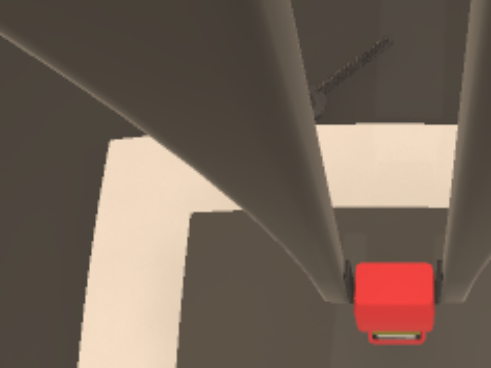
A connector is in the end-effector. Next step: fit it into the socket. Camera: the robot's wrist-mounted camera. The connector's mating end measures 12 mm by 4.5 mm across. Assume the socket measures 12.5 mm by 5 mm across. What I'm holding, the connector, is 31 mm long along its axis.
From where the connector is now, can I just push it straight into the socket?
Yes. It's lined up and straight, so slide it straight in.

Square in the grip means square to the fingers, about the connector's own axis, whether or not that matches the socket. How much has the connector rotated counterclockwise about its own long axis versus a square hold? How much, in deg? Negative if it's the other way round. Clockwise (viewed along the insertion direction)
0

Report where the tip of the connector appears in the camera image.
(396, 326)

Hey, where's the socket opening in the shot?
(396, 330)

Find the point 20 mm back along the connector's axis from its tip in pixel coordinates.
(394, 300)

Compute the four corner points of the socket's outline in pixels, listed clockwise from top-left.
(372, 320), (421, 321), (421, 340), (371, 339)

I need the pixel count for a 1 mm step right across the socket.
3.9

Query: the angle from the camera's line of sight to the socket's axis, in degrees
16

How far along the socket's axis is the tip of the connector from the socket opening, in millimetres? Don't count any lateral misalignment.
4 mm

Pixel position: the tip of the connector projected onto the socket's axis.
(396, 326)

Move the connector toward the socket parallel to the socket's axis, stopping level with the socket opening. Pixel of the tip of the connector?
(396, 330)

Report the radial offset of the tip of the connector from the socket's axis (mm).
0
